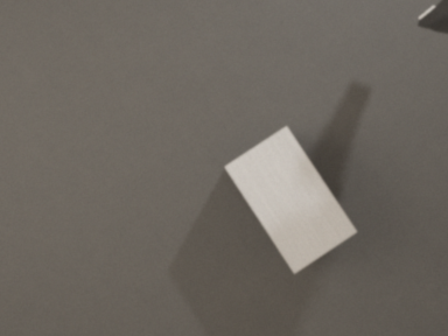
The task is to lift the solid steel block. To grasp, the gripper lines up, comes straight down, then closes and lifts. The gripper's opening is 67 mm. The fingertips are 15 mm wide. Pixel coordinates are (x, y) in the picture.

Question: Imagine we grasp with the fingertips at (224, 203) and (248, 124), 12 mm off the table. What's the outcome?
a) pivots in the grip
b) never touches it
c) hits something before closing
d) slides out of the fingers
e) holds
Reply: d
